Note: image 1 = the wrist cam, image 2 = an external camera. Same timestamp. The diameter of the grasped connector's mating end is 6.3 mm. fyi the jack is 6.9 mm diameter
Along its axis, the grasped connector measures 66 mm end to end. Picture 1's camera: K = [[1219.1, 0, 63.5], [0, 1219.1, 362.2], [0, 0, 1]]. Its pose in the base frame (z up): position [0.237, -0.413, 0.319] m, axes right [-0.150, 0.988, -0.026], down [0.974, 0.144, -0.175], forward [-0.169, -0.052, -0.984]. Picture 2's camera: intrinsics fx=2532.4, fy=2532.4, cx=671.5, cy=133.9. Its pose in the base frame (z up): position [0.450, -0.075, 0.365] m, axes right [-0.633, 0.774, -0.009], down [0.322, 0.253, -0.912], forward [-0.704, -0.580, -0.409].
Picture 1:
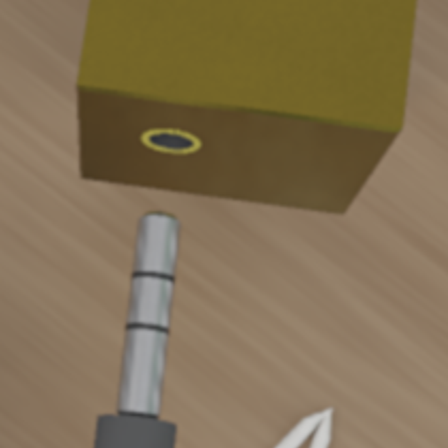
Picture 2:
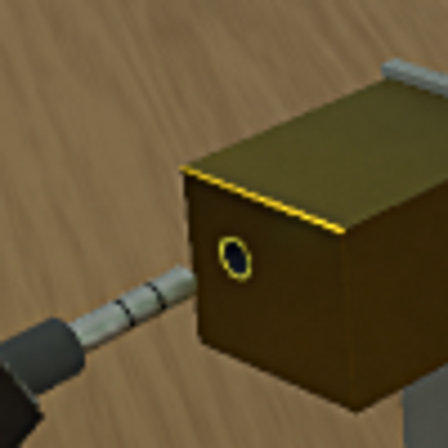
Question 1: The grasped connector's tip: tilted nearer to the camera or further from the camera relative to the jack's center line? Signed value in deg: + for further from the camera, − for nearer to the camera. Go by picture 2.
1

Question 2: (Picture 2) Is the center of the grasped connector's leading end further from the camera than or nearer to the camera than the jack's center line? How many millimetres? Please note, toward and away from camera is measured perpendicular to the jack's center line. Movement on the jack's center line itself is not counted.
0.0 mm

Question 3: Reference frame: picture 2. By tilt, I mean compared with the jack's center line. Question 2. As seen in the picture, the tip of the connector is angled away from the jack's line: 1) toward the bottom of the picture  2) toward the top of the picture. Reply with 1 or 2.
2

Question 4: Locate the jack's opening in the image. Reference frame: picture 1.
(171, 141)

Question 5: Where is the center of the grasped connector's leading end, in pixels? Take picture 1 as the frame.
(160, 215)

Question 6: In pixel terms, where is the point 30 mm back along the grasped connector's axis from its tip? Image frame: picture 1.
(137, 420)

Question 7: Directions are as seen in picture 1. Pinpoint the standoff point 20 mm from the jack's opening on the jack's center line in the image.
(152, 272)

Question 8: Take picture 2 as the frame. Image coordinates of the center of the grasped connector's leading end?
(189, 279)

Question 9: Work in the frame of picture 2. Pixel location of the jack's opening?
(235, 257)

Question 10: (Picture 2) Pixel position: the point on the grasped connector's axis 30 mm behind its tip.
(63, 346)

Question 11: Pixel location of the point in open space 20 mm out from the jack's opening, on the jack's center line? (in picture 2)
(153, 296)

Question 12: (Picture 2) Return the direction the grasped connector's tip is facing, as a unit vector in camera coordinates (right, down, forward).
[0.61, -0.35, 0.71]

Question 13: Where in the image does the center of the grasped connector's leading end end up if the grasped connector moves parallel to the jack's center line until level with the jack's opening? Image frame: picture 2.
(235, 257)

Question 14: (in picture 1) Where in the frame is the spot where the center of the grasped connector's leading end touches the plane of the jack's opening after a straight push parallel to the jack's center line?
(170, 141)
